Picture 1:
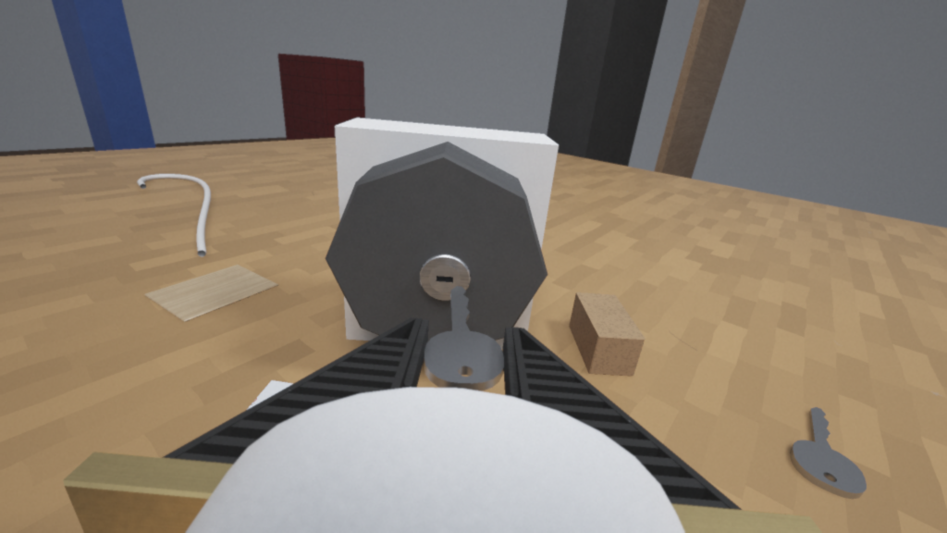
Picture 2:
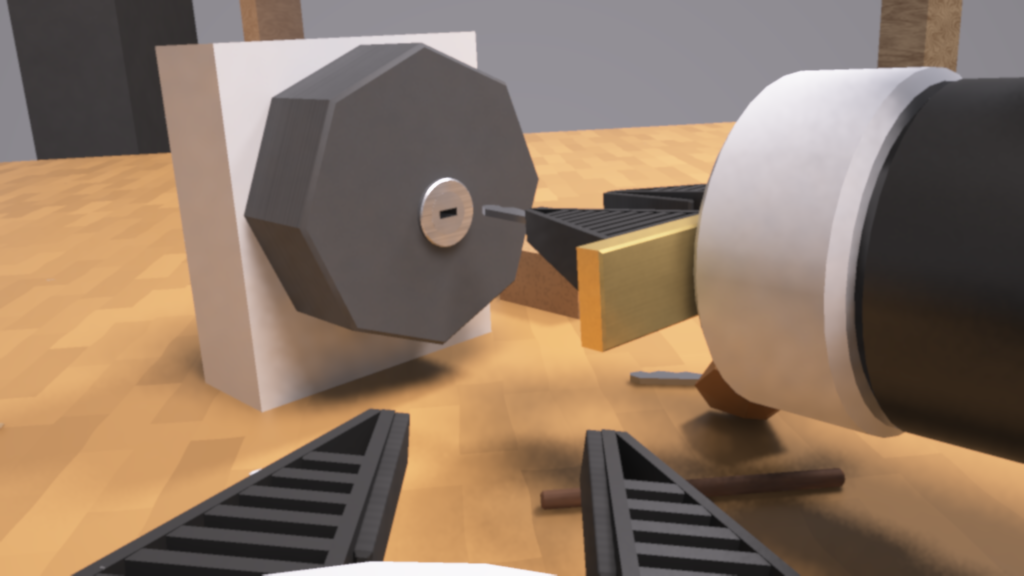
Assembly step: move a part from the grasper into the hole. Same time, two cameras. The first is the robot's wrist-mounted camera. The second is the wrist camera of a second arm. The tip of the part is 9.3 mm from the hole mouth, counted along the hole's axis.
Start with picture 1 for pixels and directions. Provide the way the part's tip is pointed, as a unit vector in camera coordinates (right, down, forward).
[-0.07, -0.46, 0.89]

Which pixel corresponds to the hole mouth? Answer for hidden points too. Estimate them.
(444, 279)

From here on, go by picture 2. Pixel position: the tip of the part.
(484, 208)

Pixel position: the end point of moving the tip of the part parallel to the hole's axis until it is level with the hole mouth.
(462, 205)

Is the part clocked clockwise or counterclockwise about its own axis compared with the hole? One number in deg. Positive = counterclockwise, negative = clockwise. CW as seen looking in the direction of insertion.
0.0

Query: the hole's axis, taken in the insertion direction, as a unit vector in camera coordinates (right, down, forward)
[-0.70, -0.17, 0.70]

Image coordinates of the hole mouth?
(448, 213)

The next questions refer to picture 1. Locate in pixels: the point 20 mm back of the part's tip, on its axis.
(461, 320)

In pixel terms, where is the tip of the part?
(458, 288)

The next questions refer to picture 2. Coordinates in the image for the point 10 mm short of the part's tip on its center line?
(511, 213)

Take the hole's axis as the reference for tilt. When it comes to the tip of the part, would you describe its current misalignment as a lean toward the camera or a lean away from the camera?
Toward

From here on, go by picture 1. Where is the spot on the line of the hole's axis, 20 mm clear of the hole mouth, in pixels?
(441, 305)

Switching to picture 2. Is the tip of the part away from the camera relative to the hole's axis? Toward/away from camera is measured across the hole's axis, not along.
Yes

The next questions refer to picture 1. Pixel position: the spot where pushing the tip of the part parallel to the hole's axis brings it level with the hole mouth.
(459, 277)

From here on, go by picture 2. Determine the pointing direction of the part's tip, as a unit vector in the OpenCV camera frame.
[-0.74, -0.19, 0.64]
